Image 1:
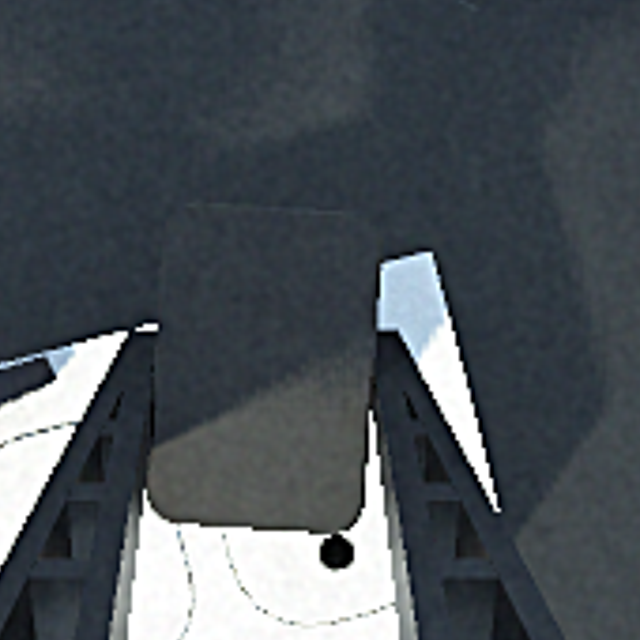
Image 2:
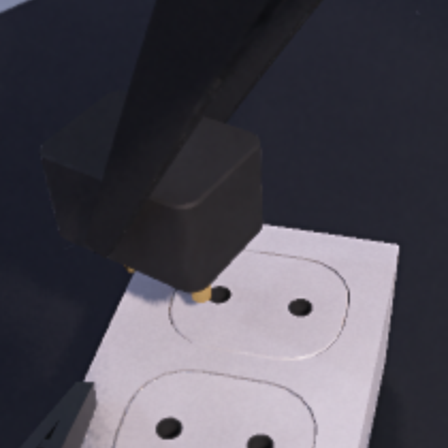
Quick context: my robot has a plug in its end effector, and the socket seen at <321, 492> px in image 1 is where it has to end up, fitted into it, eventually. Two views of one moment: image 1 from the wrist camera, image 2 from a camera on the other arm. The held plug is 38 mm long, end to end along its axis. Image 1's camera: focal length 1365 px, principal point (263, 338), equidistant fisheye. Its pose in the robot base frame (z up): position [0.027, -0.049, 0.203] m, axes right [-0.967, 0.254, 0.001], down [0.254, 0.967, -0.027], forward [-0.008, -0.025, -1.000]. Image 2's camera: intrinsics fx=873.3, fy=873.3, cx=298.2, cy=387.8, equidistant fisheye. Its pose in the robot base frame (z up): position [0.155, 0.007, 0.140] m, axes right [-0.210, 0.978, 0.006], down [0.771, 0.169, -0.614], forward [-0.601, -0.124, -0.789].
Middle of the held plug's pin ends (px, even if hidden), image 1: (263, 369)
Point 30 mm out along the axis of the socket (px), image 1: (331, 512)
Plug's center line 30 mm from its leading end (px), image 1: (264, 368)
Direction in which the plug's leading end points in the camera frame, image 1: [0.00, 0.03, 1.00]
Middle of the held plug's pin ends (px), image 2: (167, 281)
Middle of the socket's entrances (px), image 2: (259, 301)
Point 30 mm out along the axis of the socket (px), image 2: (255, 198)
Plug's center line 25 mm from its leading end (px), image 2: (154, 195)
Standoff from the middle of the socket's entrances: 5.6 mm
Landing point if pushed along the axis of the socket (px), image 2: (169, 299)
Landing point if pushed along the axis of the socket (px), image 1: (263, 369)
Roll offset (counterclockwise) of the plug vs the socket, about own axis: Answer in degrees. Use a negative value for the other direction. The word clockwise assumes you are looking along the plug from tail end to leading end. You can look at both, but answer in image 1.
-19
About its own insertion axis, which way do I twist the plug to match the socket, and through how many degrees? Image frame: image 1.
Counterclockwise, through 19 degrees.
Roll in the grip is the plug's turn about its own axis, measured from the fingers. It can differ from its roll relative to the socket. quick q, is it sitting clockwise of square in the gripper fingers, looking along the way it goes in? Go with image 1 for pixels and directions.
yes
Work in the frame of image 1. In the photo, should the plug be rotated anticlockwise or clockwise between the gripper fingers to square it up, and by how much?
It should be rotated 4° anticlockwise between the fingers.
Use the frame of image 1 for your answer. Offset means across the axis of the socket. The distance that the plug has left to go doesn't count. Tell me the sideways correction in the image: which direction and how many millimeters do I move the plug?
Right, 8.7 mm
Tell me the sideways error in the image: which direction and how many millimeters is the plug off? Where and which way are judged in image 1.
Left, 8.7 mm
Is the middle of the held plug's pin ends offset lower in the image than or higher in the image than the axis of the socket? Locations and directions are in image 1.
Higher
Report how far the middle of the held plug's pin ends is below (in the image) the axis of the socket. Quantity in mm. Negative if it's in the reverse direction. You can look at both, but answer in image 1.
-18.6
